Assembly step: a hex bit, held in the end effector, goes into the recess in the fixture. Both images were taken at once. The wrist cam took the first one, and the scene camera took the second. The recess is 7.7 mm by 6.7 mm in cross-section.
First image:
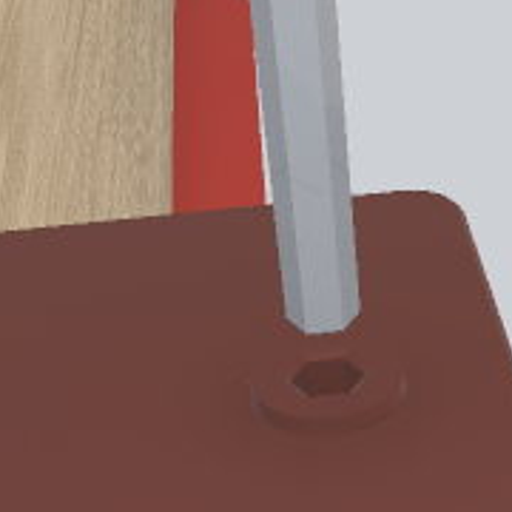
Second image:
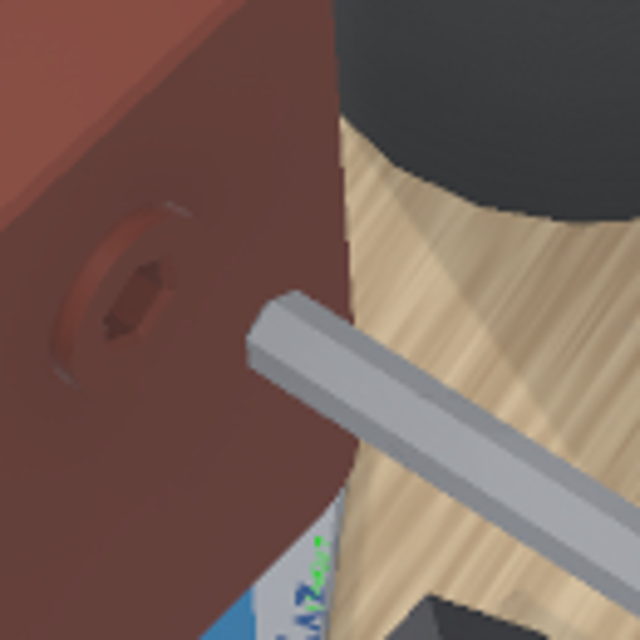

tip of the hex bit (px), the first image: (323, 318)
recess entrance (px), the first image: (327, 371)
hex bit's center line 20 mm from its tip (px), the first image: (304, 120)
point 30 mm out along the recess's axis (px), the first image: (299, 92)
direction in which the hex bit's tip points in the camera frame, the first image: [0.07, 0.82, 0.57]
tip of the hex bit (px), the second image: (268, 325)
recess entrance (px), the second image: (139, 304)
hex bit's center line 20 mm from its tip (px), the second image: (470, 454)
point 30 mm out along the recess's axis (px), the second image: (440, 499)
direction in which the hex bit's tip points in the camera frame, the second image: [-0.75, -0.47, 0.46]
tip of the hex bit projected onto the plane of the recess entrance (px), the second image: (177, 267)
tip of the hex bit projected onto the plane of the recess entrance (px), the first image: (331, 397)

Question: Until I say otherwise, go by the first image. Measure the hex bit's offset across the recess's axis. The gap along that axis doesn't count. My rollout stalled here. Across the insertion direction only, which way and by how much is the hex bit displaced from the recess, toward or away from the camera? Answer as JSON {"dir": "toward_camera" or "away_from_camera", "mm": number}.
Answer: {"dir": "toward_camera", "mm": 4.6}

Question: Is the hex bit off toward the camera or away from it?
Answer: toward

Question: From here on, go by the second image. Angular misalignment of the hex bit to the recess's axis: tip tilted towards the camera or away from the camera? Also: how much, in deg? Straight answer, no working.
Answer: 0.0°
